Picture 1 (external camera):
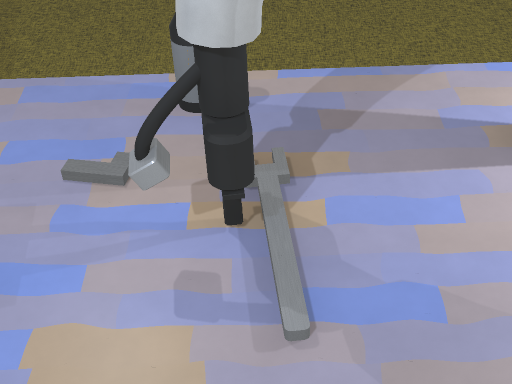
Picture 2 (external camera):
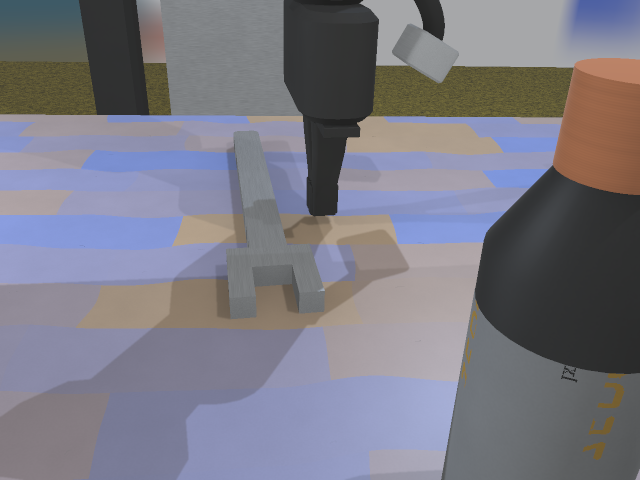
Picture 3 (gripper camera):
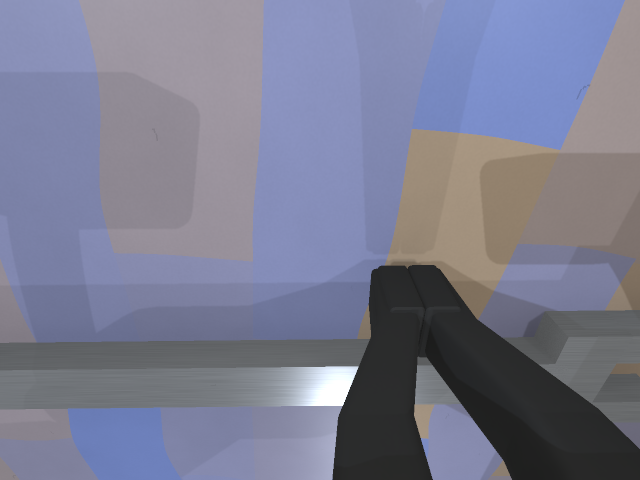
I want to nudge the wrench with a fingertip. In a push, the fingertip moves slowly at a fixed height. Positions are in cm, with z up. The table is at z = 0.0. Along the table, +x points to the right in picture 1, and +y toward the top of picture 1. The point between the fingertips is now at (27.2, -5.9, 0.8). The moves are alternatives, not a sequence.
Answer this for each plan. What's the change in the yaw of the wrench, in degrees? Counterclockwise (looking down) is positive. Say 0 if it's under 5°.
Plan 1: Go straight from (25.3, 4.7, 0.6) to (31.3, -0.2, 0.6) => -14
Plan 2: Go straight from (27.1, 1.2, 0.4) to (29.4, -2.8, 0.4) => 0
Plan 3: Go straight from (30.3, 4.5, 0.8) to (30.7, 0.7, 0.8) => 0
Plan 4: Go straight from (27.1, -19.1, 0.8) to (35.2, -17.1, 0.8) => 15
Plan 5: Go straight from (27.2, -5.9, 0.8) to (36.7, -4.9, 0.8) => -25
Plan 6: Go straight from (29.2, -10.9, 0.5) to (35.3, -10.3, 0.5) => 24
